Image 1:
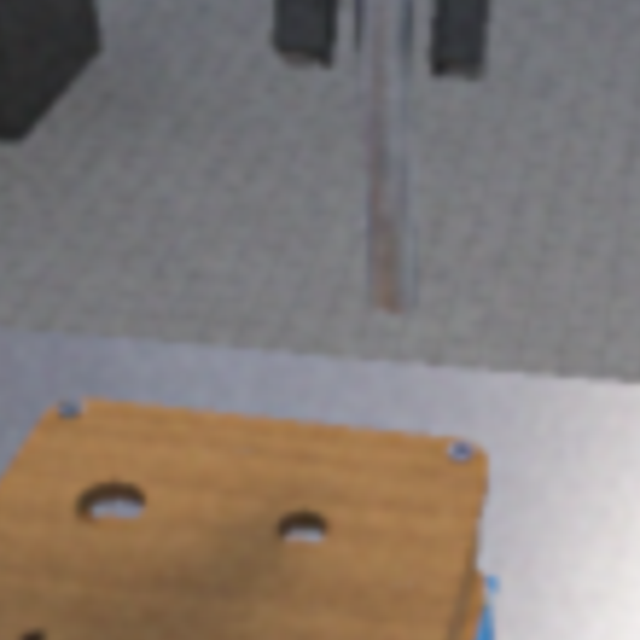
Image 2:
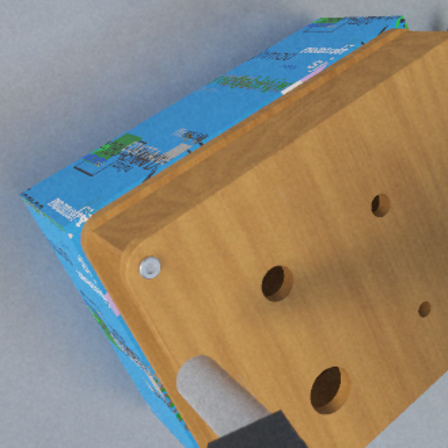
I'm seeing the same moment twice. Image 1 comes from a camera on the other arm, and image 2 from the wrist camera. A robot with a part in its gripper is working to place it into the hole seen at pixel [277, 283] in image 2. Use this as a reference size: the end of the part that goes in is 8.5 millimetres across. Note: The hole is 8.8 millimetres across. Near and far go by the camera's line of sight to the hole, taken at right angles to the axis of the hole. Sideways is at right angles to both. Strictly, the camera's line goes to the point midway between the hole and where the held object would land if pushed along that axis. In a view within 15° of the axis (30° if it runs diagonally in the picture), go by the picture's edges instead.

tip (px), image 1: [394, 303]
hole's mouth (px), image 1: [302, 526]
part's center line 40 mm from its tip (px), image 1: [385, 68]
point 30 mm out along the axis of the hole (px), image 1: [292, 374]
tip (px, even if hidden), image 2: [196, 375]
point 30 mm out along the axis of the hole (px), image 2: [350, 322]
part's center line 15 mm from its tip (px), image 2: [230, 410]
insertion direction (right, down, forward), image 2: [-0.55, -0.09, 0.83]
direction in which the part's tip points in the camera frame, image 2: [-0.53, -0.13, 0.84]
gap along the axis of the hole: 25.1 mm
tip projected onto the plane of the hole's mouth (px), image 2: [148, 333]
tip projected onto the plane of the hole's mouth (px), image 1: [395, 425]
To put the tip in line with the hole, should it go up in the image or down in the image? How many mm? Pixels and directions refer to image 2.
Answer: up, 24.6 mm
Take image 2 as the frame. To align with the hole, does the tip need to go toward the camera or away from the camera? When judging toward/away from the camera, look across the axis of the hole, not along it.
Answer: away
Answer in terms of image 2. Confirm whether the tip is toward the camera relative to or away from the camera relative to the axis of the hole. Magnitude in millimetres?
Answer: toward, 21.2 mm
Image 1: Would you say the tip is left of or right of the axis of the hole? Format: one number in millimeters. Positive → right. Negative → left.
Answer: +16.8
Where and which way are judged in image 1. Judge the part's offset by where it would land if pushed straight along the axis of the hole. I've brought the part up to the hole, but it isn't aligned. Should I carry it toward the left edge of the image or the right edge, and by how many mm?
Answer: The left edge, 16.8 mm
